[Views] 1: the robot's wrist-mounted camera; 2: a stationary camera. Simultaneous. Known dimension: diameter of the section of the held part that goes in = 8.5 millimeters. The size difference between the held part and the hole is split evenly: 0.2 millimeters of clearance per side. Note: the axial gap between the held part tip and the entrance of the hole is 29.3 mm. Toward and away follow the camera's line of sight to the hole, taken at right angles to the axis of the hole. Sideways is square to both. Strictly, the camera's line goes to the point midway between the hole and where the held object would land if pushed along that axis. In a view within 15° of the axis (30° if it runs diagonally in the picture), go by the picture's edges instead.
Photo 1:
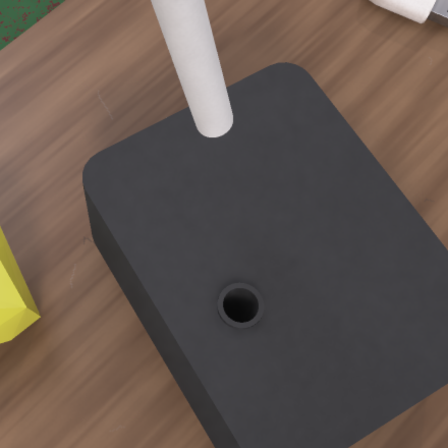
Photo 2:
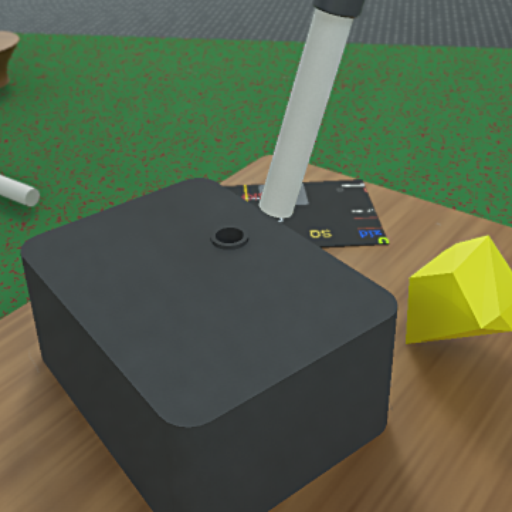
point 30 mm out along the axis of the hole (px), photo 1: (263, 268)
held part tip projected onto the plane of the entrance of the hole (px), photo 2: (276, 303)
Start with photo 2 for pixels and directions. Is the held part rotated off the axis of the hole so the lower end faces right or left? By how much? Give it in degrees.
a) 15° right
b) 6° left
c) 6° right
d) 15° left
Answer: d
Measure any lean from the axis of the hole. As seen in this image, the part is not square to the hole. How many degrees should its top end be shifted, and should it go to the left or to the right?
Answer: 15 degrees, to the left
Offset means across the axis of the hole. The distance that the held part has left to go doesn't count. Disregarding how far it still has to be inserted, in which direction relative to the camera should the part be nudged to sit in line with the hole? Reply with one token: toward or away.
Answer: away
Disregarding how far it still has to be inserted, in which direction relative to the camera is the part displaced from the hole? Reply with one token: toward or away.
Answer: toward
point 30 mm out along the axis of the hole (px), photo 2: (225, 147)
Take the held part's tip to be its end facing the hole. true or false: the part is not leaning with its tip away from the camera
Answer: true
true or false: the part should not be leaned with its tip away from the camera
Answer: false
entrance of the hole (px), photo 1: (240, 305)
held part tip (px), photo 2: (275, 208)
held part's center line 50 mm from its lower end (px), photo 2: (334, 12)
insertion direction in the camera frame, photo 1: [0.00, 0.34, 0.94]
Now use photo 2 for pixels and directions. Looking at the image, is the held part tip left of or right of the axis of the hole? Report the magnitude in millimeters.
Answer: right, 12.8 mm
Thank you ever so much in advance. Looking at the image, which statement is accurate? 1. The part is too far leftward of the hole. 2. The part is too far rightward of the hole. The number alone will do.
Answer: 2
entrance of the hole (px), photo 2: (229, 235)
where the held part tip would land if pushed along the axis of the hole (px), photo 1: (202, 177)
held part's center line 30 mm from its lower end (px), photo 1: (189, 38)
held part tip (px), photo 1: (214, 120)
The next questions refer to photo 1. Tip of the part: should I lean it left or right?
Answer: Left.
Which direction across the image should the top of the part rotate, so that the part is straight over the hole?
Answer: Right
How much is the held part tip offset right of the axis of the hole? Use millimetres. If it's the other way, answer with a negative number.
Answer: -20.2
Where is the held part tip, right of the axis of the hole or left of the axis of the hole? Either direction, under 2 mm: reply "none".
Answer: left
